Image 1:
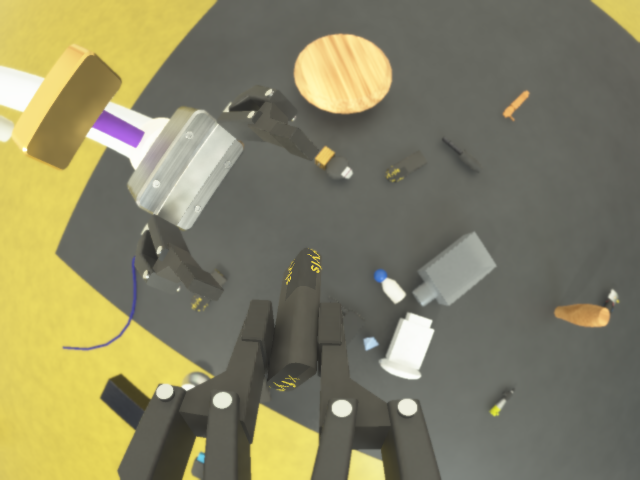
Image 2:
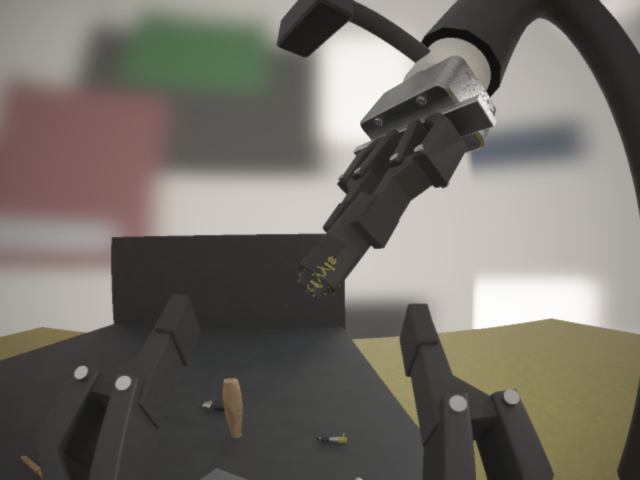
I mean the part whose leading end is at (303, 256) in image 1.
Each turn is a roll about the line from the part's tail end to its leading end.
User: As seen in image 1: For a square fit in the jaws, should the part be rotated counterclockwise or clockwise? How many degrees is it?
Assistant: Counterclockwise, 32°
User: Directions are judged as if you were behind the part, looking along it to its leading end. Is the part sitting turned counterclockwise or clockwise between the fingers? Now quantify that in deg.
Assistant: Clockwise, 32°
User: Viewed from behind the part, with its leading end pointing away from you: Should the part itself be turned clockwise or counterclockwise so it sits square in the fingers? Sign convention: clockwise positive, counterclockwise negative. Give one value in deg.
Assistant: -32
